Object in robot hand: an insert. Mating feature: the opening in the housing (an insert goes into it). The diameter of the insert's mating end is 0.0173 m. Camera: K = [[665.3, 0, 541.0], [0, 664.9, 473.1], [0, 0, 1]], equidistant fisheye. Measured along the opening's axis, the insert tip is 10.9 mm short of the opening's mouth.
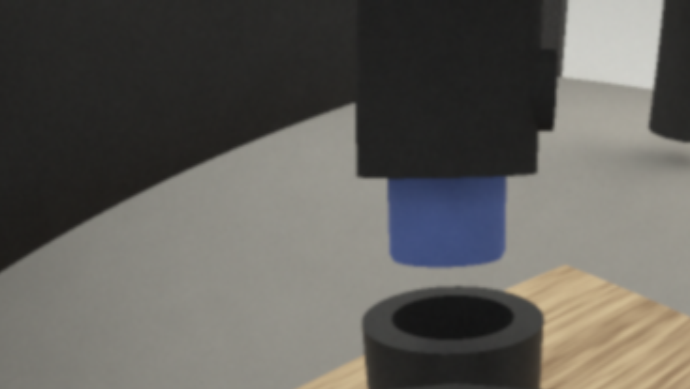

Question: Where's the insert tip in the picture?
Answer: (447, 256)
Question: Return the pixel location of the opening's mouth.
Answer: (452, 315)
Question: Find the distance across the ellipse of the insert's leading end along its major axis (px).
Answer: 109 px
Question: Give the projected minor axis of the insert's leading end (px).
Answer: 20 px
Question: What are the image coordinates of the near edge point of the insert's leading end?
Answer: (447, 267)
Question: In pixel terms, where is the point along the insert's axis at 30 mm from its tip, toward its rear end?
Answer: (448, 57)
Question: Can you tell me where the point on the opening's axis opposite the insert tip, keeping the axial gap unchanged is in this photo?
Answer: (452, 250)
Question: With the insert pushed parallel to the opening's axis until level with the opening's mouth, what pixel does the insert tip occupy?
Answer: (448, 322)
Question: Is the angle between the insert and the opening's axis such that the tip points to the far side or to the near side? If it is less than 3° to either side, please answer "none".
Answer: near side
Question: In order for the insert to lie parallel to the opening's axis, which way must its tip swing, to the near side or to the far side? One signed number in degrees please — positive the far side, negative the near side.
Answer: 5.6
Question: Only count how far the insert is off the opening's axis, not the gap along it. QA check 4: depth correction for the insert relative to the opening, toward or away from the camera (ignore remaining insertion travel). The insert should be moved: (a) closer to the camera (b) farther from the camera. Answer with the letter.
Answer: b
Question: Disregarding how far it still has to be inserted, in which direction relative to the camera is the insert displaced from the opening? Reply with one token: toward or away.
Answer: toward
